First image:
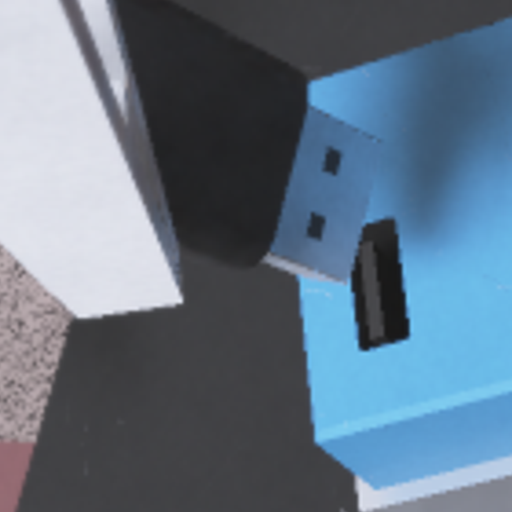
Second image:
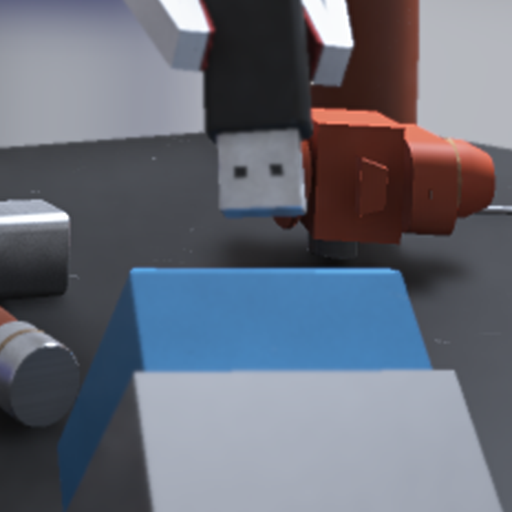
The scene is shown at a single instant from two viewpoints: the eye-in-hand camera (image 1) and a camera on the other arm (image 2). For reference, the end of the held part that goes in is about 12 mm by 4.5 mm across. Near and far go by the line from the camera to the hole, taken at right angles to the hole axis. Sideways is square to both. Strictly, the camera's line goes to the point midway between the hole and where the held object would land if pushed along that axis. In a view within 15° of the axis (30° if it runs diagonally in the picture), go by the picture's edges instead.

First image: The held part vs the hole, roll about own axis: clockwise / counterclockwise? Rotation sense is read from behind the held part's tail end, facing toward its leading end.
clockwise
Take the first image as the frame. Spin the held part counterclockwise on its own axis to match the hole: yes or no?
yes
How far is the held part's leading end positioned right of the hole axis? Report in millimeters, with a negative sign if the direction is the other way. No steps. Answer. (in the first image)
2.2
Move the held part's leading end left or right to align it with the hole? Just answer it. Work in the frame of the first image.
left
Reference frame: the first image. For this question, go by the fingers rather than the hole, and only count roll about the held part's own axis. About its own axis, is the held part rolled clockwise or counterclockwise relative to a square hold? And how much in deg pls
clockwise, 28.1°
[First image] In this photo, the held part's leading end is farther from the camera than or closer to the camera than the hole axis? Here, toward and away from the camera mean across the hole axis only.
closer
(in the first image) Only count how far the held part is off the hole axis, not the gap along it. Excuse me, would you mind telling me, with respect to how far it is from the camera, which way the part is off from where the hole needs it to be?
Too near the camera
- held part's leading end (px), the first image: (347, 211)
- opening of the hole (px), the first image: (377, 283)
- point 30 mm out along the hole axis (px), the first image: (226, 120)
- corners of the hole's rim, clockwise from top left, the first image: (344, 230), (395, 215), (411, 338), (359, 353)
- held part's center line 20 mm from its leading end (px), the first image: (177, 135)
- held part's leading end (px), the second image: (262, 213)
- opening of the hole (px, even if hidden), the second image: (286, 293)
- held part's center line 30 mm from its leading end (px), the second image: (253, 28)
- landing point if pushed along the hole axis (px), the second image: (285, 303)
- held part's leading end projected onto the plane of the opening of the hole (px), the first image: (409, 281)
